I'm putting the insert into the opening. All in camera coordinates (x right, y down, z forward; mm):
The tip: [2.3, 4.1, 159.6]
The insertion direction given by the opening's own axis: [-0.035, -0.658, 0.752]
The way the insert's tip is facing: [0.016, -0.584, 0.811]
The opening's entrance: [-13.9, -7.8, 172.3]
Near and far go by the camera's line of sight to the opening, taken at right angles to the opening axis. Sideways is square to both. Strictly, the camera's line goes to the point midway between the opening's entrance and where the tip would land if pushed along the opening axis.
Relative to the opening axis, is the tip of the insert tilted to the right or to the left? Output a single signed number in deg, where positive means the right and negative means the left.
3.0

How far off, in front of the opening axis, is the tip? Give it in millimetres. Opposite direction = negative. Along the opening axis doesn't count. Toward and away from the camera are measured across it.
-0.5

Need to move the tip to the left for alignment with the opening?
Yes
